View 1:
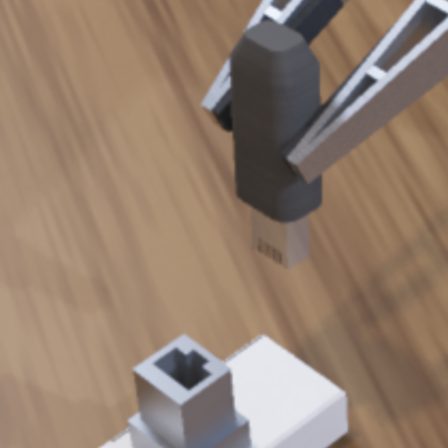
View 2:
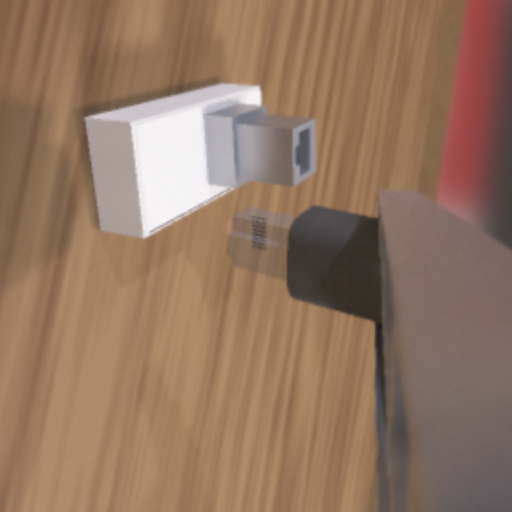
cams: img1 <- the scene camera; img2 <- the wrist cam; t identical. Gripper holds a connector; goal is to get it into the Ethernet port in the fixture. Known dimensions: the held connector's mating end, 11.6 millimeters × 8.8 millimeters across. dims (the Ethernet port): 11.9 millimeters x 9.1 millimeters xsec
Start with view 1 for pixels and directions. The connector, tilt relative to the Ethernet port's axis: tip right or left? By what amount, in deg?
Left, 2°
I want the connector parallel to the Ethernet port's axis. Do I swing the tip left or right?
Right
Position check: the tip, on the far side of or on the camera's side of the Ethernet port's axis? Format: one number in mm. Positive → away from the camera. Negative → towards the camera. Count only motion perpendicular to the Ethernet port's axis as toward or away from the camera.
+30.9
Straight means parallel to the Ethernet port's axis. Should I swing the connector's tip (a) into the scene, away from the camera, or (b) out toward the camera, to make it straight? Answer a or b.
a
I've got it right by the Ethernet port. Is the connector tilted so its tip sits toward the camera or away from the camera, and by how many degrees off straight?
Tip toward the camera, 4°
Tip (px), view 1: (280,252)
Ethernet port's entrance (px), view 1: (182,368)
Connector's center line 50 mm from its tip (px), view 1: (274,62)
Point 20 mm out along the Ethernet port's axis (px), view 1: (173,300)
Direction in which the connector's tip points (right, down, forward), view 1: [0.01, 0.77, 0.64]
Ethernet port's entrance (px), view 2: (304,151)
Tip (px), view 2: (241,236)
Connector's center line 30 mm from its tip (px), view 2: (370,267)
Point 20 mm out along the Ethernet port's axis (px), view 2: (376,159)
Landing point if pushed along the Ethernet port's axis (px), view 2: (231,234)
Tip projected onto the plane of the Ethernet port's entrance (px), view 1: (281,260)
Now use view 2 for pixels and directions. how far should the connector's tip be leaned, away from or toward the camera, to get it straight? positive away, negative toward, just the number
-3°
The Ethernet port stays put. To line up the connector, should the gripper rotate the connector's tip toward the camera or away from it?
Rotate the tip 3° toward the camera.
